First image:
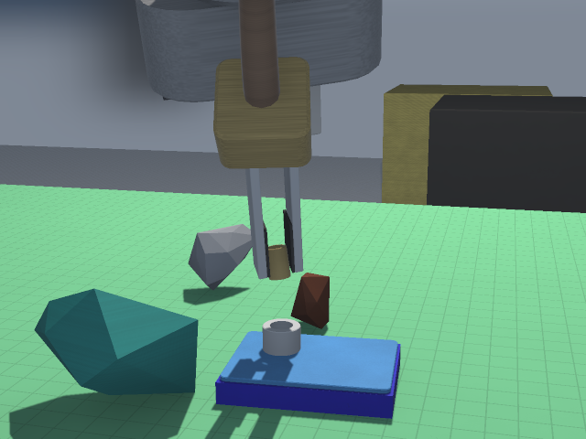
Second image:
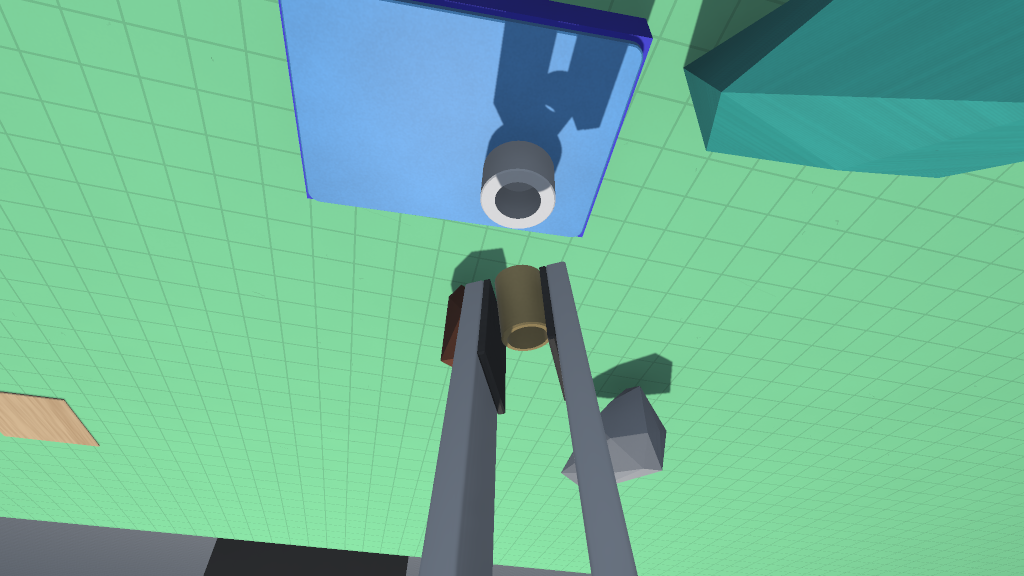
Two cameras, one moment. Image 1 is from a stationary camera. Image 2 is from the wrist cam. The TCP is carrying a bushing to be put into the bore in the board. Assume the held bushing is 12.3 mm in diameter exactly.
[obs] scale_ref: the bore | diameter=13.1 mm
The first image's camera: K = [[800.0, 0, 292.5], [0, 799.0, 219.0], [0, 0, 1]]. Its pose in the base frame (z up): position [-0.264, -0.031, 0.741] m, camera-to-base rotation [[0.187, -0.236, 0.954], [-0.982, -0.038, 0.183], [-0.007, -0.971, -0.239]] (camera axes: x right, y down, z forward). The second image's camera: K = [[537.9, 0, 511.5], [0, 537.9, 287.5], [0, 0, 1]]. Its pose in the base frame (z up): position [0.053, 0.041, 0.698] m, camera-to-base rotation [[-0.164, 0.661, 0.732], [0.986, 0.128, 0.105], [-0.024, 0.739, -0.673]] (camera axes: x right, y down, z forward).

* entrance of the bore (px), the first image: (281, 325)
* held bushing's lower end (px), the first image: (280, 277)
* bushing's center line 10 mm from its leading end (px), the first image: (277, 259)
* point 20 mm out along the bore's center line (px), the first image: (281, 291)
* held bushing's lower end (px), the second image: (518, 280)
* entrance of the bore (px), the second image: (517, 201)
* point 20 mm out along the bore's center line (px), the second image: (516, 250)
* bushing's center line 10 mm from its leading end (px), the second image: (523, 312)
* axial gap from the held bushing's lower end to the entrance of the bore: 26.8 mm
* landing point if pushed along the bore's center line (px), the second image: (520, 212)
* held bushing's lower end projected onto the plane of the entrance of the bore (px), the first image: (280, 322)
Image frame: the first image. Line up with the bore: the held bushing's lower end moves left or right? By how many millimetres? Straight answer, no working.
right, 0.5 mm
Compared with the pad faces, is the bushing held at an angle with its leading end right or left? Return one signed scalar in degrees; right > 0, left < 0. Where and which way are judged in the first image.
0
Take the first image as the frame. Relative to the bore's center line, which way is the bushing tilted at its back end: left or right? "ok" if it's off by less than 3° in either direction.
left
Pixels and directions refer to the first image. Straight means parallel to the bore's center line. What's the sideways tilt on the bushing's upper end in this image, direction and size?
Left, 8°
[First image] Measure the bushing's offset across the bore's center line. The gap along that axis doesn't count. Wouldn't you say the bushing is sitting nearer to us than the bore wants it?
No
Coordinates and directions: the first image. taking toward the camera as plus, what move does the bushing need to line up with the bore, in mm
+4.3 mm
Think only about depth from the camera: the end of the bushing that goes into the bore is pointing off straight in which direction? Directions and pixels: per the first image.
Toward the camera
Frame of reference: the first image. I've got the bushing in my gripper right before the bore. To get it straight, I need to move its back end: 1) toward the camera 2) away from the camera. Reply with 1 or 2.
1
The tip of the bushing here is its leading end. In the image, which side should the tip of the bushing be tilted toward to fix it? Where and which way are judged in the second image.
Right
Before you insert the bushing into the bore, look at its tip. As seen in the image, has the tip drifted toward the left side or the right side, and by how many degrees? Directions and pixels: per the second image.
The left side, 8 degrees
